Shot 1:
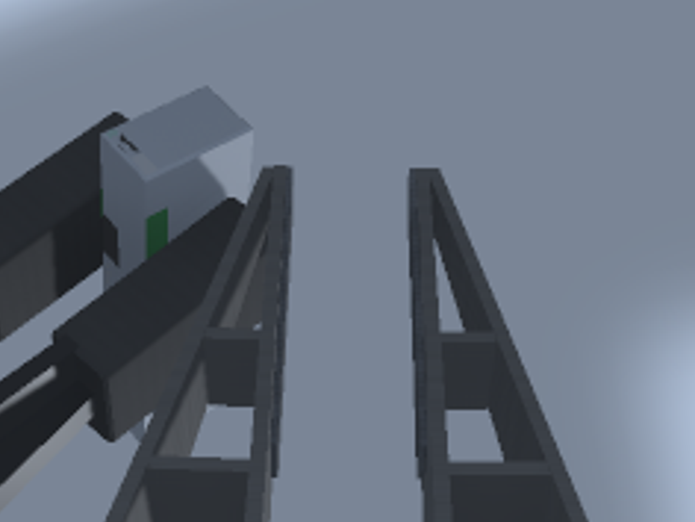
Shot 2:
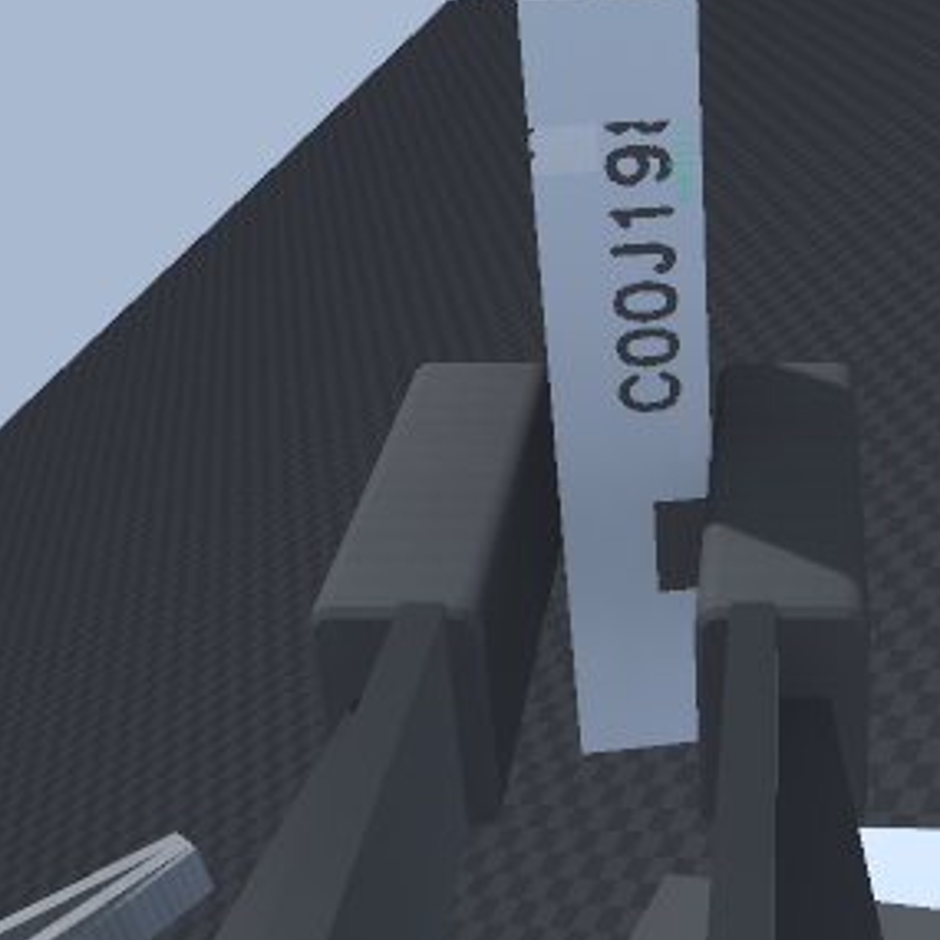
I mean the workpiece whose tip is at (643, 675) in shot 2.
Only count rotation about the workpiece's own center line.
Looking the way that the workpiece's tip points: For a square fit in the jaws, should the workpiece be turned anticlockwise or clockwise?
Clockwise
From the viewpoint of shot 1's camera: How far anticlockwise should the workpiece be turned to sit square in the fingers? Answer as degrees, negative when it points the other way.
9
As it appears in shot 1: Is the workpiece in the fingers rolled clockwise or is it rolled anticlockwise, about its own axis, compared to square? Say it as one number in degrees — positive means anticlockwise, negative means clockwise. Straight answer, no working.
-9
